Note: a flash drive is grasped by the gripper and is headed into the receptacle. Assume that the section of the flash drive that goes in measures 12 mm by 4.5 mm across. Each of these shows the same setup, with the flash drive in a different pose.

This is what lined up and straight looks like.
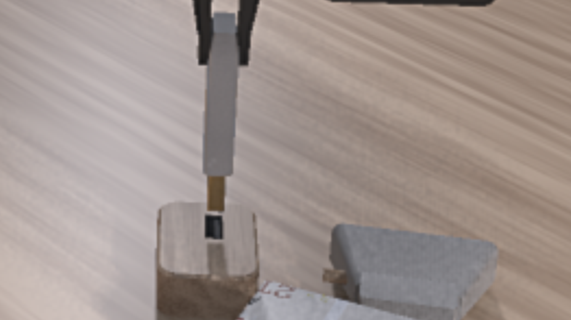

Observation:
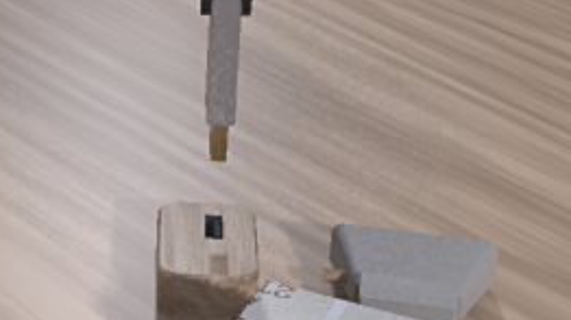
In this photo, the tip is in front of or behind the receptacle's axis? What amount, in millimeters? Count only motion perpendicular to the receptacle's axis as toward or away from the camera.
10.2 mm behind

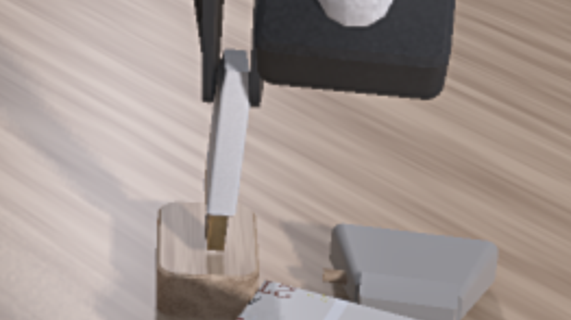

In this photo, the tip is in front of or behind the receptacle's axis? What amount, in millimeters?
12.9 mm in front

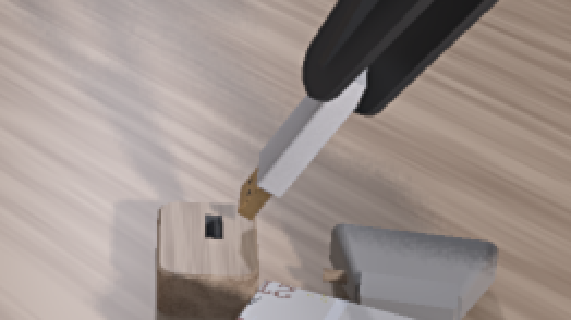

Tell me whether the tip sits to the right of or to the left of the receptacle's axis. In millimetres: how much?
8.2 mm right

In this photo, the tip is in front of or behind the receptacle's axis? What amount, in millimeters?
3.9 mm behind

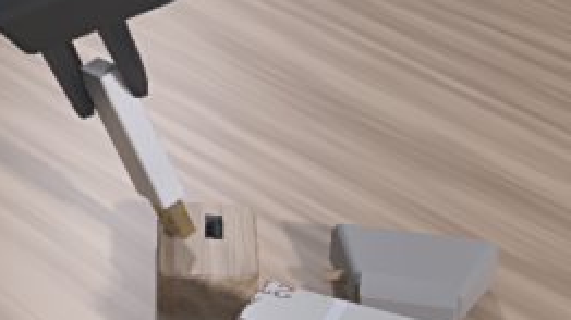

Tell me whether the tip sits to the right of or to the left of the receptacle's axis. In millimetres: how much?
9.1 mm left

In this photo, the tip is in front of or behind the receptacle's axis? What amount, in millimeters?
5.8 mm in front
